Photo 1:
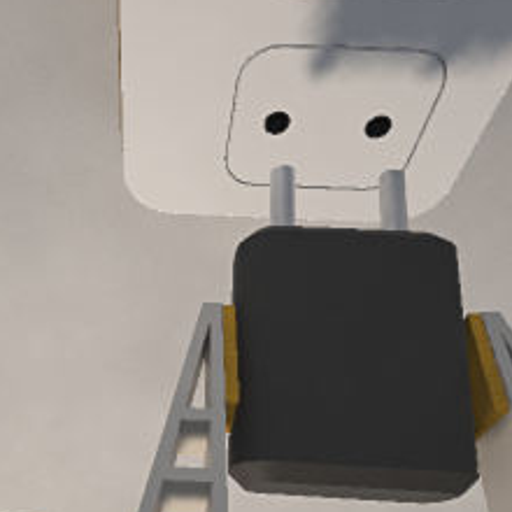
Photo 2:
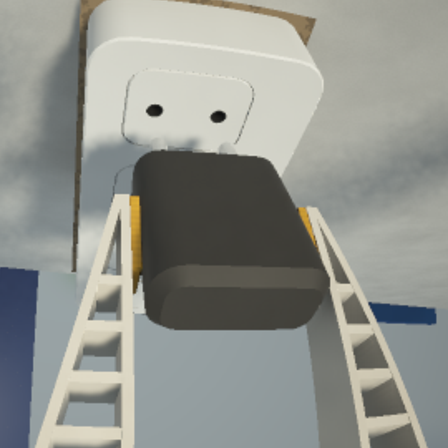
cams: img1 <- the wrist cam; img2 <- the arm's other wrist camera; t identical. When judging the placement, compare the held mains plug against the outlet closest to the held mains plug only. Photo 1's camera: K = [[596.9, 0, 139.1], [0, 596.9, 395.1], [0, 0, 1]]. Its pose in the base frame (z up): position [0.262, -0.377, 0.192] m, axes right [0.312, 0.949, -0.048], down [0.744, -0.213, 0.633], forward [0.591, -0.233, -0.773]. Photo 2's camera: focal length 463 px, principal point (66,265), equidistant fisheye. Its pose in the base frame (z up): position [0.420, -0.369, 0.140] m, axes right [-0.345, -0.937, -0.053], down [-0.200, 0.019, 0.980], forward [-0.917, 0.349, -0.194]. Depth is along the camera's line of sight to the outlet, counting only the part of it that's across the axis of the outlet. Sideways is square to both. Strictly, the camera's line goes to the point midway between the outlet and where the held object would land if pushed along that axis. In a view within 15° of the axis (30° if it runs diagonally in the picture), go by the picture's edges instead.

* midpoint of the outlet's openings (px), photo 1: (327,125)
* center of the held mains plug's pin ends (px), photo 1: (336,172)
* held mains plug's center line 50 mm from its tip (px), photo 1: (346,449)
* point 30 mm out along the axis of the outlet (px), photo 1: (347,240)
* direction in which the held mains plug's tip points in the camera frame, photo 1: [0.07, -0.95, 0.29]
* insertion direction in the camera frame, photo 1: [0.05, -0.86, 0.51]
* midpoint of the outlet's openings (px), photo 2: (187,113)
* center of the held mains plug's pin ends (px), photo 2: (192,145)
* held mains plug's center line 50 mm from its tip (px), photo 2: (236,282)
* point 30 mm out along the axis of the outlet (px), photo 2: (200,192)
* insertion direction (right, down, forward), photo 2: [0.05, -0.86, 0.51]
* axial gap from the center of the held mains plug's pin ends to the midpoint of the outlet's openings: 13 mm
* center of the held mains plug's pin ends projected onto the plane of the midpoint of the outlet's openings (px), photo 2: (186,113)
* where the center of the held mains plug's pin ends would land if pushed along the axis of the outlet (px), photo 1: (328,125)

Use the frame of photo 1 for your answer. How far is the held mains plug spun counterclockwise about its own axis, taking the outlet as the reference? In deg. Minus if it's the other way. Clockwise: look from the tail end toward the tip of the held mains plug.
1

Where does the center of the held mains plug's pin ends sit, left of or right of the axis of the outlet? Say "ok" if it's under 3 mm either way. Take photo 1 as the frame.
ok

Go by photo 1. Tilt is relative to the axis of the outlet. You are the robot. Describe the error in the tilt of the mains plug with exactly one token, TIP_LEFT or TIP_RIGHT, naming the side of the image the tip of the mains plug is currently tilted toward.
TIP_RIGHT

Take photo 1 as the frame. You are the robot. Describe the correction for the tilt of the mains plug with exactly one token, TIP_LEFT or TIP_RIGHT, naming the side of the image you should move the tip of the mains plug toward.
TIP_LEFT

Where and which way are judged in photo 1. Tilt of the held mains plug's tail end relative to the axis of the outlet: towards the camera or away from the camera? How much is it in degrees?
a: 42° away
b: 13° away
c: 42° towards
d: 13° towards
b

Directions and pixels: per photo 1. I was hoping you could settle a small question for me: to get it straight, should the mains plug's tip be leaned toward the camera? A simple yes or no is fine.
No

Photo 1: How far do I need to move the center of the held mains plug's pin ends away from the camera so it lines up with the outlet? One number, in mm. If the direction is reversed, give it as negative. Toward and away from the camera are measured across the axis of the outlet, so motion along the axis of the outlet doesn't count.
0

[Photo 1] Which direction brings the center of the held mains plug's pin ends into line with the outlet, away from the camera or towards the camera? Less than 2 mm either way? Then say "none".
none
